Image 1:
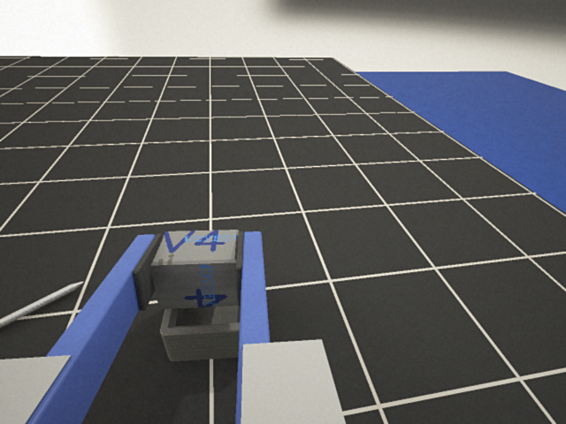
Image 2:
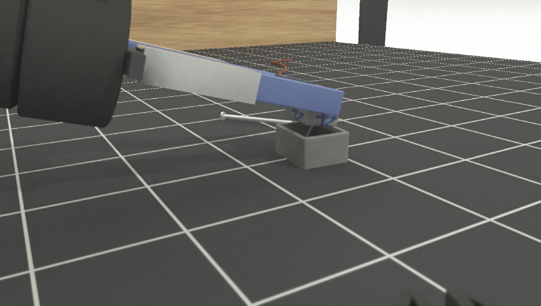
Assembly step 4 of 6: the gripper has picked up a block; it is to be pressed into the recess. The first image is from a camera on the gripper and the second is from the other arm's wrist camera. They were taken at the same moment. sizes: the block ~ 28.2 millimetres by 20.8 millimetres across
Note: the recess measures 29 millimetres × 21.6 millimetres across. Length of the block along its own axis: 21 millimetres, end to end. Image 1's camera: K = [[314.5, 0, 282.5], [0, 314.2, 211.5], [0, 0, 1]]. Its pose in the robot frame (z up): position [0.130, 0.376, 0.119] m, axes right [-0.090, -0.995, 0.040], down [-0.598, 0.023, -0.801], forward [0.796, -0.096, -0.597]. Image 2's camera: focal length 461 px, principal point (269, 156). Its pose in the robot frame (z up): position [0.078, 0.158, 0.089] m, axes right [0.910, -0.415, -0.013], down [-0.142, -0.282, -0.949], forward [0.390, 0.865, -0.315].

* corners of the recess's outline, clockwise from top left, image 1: (183, 277), (253, 274), (254, 318), (174, 323)
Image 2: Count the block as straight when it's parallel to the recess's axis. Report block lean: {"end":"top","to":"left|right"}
{"end":"top","to":"right"}
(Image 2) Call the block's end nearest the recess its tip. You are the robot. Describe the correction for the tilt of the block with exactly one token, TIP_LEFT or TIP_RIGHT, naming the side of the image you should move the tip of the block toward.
TIP_RIGHT
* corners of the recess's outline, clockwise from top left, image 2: (284, 124), (314, 120), (339, 131), (307, 136)
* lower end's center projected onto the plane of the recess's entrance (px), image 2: (309, 125)
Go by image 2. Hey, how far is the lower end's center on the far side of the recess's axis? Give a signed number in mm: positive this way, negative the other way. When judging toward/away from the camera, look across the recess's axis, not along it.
5.3
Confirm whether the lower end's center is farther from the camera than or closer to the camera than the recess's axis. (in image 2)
farther
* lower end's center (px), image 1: (203, 289)
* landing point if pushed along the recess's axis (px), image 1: (204, 294)
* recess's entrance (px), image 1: (217, 296)
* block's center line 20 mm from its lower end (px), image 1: (198, 246)
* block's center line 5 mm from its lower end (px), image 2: (310, 113)
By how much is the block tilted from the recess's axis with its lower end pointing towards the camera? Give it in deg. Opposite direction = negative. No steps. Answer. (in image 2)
4.2
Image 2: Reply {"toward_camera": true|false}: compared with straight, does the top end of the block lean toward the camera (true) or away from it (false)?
{"toward_camera": false}
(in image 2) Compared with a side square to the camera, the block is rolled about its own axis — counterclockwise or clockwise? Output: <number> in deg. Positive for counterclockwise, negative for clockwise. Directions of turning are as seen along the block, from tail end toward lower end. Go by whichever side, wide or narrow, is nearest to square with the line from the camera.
31.0
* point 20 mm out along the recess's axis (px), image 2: (311, 94)
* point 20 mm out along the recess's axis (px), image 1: (212, 260)
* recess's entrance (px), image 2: (311, 127)
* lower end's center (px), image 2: (309, 121)
